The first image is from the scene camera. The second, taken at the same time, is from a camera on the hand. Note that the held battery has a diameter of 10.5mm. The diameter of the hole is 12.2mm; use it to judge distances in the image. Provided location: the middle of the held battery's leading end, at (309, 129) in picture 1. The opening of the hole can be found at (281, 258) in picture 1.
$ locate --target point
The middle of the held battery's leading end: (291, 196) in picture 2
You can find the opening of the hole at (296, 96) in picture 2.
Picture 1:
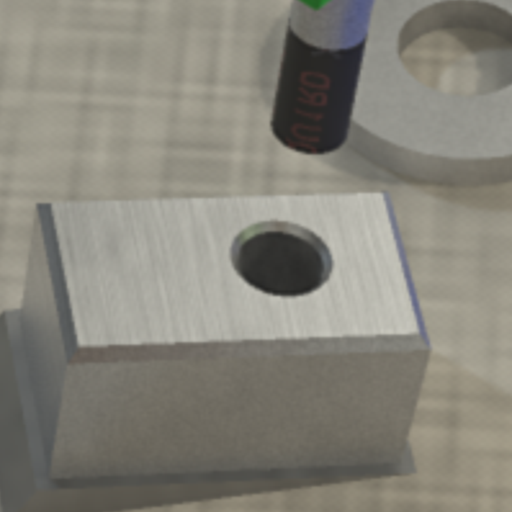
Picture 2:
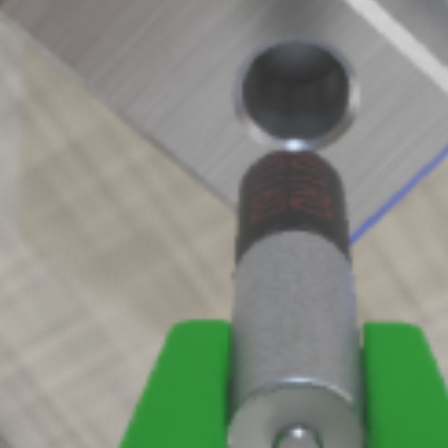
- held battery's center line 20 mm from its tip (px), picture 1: (329, 17)
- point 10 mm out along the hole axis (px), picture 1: (292, 208)
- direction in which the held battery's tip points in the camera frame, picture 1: [-0.11, 0.67, 0.73]
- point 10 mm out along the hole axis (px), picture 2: (295, 131)
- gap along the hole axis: 25.7 mm
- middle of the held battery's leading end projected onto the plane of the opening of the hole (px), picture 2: (293, 96)
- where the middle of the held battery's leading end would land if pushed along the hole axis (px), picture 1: (280, 259)

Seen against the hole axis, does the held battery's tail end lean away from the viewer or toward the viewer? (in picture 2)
toward
